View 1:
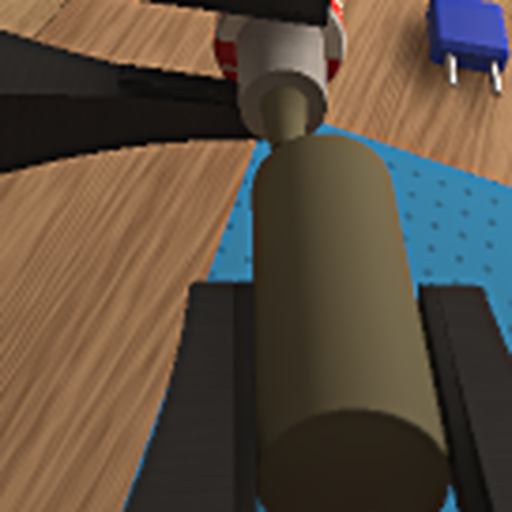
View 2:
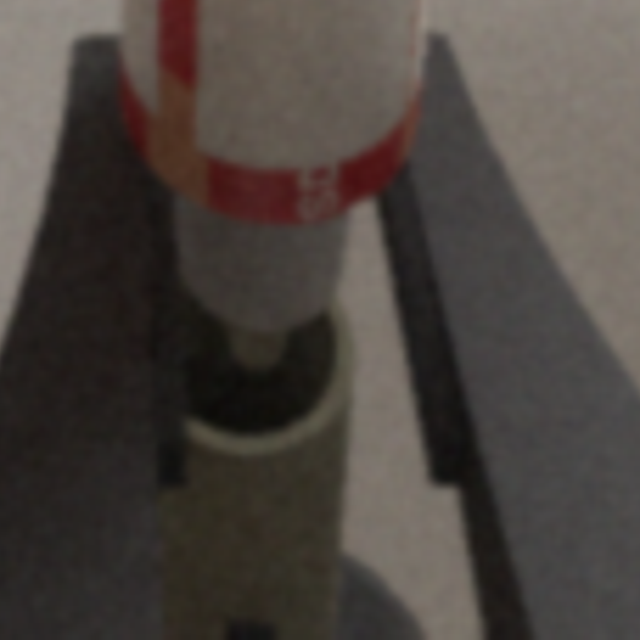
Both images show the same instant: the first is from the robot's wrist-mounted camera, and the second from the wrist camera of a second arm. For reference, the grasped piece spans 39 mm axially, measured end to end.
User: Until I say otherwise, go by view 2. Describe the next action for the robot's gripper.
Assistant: Move the grasped piece 1.1 mm to the right and 4.2 mm toward the viewer. Then guide it straight on.
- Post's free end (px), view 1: (286, 153)
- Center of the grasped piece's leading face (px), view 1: (321, 190)
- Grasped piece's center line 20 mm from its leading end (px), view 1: (335, 318)
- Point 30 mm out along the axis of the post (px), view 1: (299, 343)
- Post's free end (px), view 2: (256, 341)
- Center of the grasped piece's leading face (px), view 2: (242, 338)
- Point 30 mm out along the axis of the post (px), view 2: (244, 597)
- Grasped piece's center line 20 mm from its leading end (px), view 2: (235, 505)
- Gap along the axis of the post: 5.7 mm
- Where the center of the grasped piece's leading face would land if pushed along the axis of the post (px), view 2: (244, 287)
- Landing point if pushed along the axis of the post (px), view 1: (318, 160)
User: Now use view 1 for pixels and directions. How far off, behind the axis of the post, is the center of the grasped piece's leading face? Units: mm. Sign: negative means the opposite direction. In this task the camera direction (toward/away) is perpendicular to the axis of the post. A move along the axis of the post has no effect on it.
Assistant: 1.5
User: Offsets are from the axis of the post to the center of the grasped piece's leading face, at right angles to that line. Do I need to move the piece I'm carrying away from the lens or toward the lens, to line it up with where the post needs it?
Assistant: I need to move it toward the lens.
